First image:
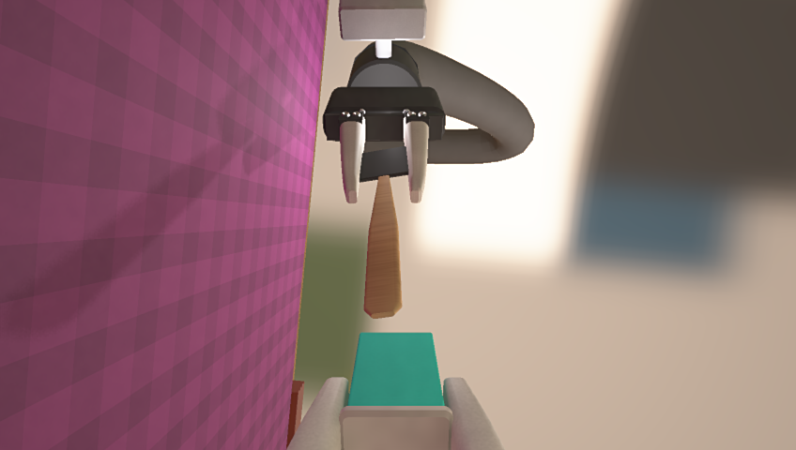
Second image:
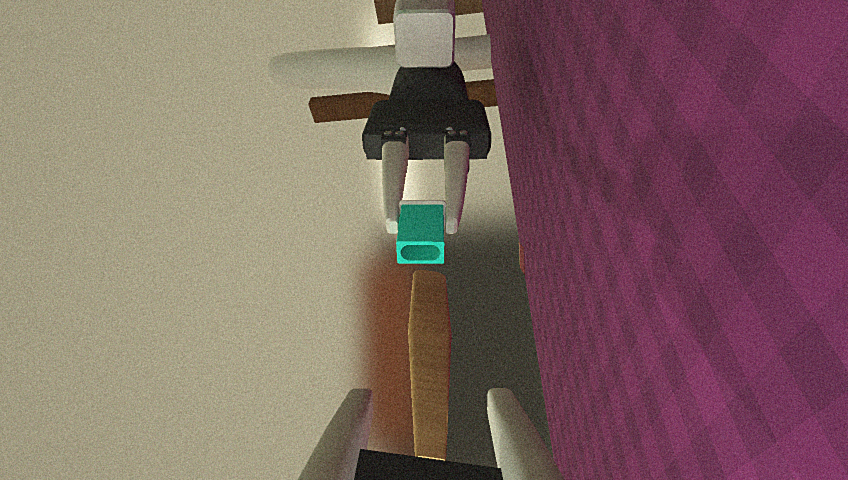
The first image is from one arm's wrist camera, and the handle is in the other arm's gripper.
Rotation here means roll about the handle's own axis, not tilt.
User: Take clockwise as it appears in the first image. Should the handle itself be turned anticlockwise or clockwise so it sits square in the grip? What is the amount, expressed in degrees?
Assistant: 9 degrees clockwise
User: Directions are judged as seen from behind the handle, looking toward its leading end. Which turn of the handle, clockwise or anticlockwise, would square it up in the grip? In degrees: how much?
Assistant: 9 degrees anticlockwise
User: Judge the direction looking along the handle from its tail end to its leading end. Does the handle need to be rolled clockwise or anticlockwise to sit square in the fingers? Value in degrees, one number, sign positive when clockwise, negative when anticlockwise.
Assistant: -9
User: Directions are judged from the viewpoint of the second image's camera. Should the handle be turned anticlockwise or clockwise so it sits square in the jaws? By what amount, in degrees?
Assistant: 9 degrees anticlockwise
